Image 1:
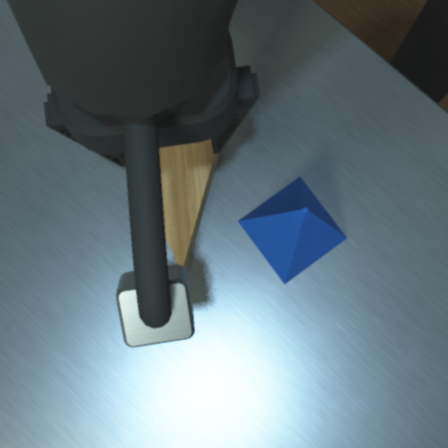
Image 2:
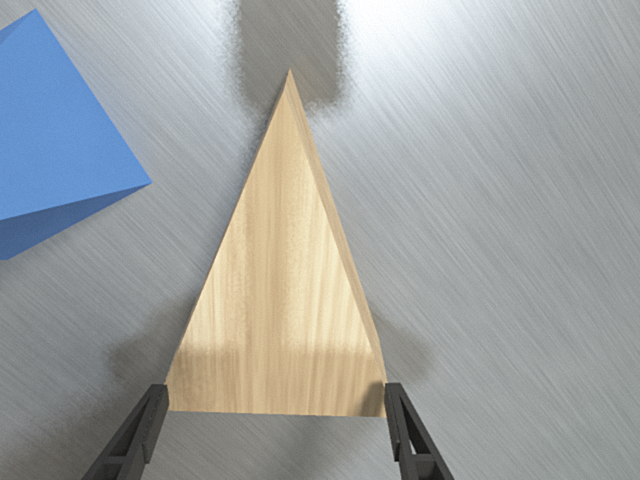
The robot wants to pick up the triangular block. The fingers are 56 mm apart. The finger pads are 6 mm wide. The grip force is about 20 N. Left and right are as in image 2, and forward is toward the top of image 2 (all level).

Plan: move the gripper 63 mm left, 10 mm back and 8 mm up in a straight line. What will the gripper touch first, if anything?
Nothing
